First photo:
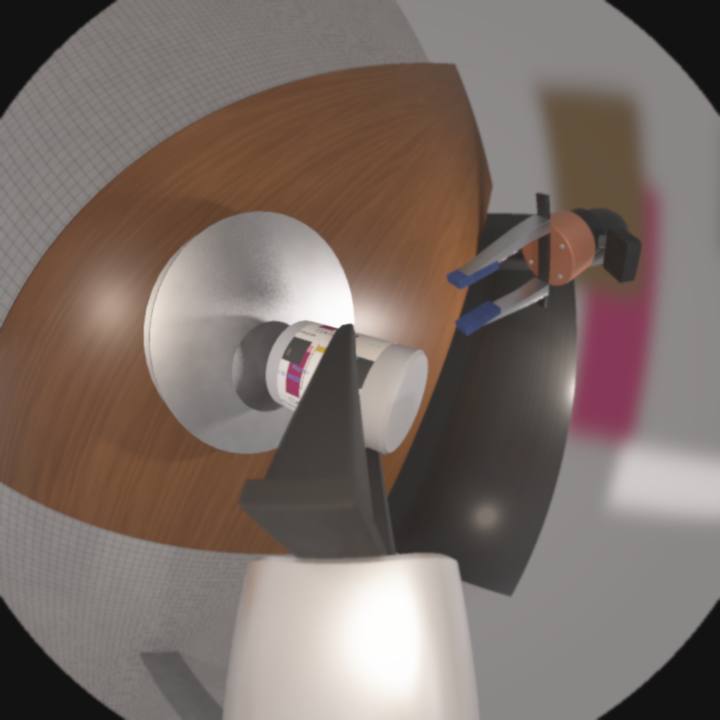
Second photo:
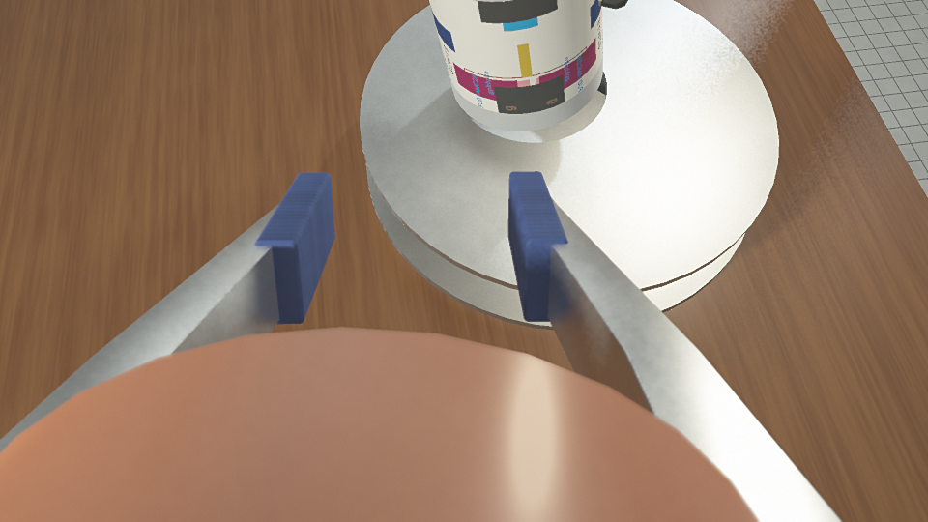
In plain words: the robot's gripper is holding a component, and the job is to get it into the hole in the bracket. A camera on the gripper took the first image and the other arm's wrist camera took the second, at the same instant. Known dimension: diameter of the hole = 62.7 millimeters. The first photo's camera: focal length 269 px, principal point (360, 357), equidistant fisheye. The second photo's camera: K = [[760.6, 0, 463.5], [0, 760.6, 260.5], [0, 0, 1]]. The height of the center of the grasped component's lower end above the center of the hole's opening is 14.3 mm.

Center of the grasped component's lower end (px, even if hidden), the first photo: (297, 363)
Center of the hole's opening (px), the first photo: (273, 367)
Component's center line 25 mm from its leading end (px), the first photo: (327, 374)
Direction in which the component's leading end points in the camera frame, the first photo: [-0.85, -0.27, 0.45]
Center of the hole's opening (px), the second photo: (530, 82)
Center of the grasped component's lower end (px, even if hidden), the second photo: (526, 75)
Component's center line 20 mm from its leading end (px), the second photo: (521, 36)
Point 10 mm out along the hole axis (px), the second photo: (532, 64)
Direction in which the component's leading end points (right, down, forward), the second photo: [0.17, 0.49, 0.86]
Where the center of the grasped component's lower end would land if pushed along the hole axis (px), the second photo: (523, 101)
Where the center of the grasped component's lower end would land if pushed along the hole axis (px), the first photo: (284, 359)

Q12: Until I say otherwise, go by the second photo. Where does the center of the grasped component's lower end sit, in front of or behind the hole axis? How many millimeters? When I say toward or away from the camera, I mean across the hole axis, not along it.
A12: In front, 10 mm

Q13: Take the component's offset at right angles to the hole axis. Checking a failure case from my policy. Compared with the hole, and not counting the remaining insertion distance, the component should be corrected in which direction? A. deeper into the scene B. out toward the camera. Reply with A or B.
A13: A

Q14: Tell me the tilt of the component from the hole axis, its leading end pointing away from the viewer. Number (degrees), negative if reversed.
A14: 2

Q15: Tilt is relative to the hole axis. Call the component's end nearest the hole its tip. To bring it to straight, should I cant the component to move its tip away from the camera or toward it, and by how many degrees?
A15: Tip toward the camera, 2°

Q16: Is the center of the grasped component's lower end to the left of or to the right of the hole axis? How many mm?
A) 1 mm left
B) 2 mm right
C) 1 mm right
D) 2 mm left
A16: D

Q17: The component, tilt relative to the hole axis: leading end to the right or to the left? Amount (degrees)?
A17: Right, 10 degrees

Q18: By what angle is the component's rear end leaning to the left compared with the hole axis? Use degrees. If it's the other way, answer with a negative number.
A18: 10
